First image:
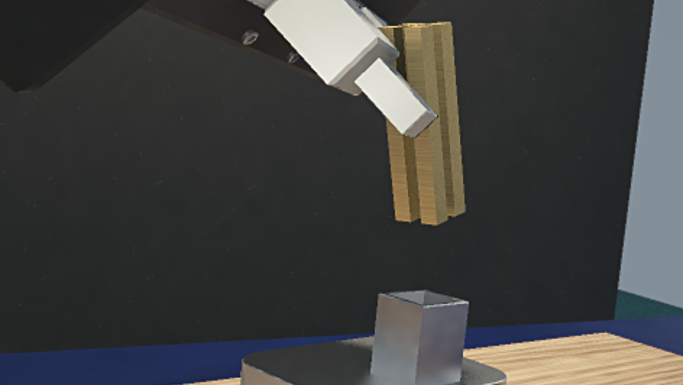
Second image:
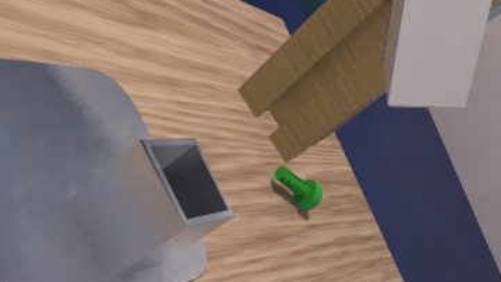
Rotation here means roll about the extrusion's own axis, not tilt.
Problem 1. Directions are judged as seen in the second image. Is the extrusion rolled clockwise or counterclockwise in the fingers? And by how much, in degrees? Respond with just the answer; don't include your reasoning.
Clockwise, 25°
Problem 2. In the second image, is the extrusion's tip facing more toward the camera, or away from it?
Away
